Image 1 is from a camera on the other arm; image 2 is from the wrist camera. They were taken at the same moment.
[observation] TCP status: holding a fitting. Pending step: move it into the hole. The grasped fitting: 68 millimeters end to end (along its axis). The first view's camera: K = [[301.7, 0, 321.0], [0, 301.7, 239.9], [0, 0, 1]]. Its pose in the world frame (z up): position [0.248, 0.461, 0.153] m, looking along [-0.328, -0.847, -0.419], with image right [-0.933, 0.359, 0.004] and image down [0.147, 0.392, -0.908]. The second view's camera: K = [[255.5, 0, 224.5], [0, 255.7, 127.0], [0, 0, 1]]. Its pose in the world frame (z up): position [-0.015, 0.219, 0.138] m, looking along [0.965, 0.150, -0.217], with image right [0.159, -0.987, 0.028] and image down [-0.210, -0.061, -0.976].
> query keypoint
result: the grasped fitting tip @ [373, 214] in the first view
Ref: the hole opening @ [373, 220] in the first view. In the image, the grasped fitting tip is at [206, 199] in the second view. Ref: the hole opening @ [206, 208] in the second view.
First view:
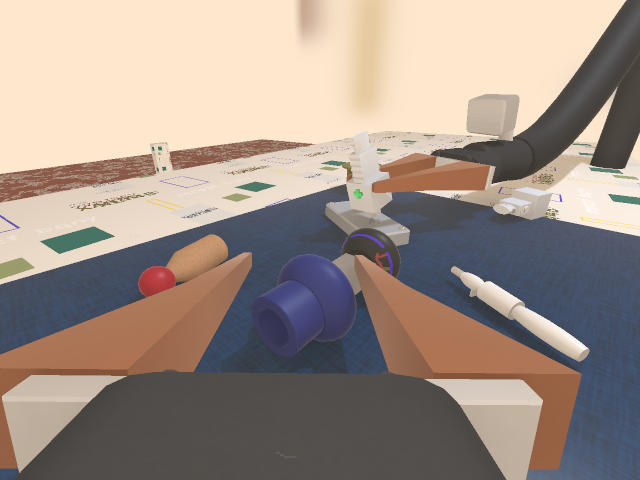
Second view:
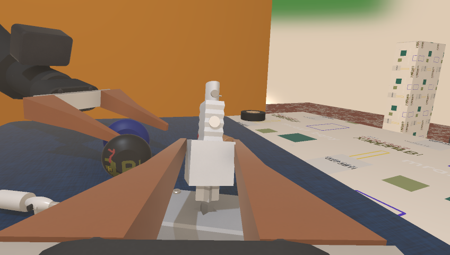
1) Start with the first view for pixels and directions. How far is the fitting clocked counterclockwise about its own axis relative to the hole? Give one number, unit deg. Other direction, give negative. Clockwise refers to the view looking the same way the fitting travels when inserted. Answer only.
23.2
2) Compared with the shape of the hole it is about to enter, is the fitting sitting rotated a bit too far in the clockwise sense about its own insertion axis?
No
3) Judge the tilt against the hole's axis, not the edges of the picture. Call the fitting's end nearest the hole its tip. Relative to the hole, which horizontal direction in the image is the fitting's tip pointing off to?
Right
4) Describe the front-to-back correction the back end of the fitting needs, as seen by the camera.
Leaning away from the camera
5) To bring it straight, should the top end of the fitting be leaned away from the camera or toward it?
Lean it 9.0 degrees away from the camera.
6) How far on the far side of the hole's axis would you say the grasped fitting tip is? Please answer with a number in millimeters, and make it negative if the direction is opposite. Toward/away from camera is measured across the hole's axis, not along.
0.0
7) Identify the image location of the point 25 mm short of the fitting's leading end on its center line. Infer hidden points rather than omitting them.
[368, 188]
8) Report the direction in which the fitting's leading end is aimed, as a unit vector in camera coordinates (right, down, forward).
[0.24, 0.83, 0.51]
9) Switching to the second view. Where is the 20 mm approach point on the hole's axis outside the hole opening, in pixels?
[206, 176]
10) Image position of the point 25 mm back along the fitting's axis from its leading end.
[208, 156]
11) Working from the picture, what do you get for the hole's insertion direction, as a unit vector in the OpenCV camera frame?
[-0.03, 0.98, 0.22]
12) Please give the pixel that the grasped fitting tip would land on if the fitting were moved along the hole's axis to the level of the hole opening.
[206, 208]
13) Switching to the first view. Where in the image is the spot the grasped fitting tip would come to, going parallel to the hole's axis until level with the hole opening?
[373, 220]
